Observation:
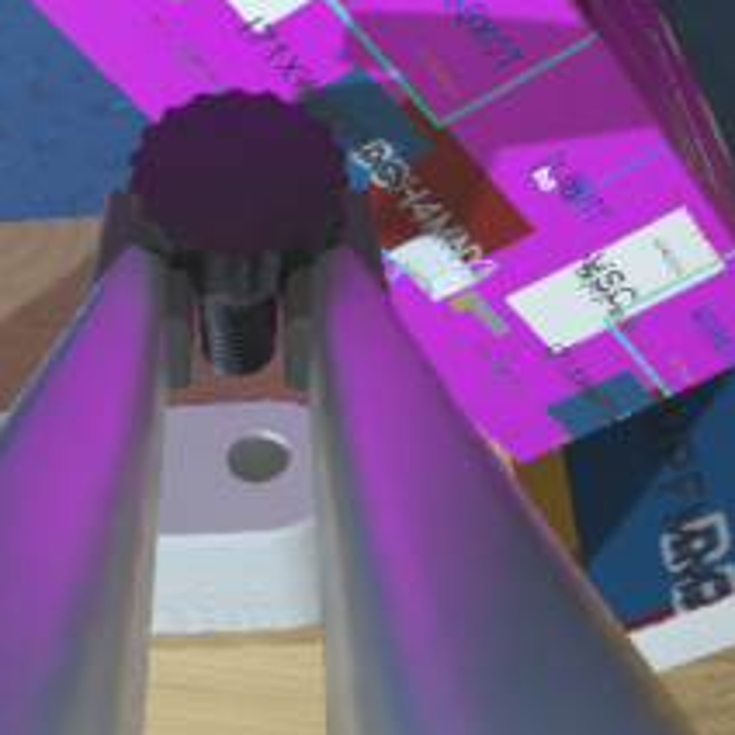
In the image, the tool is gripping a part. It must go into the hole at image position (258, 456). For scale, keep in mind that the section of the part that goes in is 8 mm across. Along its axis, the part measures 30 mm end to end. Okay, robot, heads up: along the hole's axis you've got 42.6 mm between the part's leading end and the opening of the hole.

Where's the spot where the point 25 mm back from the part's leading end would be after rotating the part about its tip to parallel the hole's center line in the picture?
(199, 171)

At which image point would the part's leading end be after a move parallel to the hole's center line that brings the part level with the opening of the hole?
(284, 551)

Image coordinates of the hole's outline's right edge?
(290, 449)

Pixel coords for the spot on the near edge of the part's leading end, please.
(244, 377)

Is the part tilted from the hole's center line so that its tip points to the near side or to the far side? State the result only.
Far side

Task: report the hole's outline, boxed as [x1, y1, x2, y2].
[227, 431, 290, 483]

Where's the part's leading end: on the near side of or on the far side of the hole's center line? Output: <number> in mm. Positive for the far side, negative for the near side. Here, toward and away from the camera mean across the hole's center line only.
-16.1

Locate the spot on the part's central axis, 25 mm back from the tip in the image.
(238, 201)

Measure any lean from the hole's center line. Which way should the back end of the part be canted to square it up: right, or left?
It should be canted left.

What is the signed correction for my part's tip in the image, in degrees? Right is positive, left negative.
6°

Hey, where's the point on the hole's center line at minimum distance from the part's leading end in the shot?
(210, 243)

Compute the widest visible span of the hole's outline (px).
64 px

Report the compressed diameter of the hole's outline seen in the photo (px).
51 px

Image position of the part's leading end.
(238, 346)

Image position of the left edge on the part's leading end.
(201, 352)
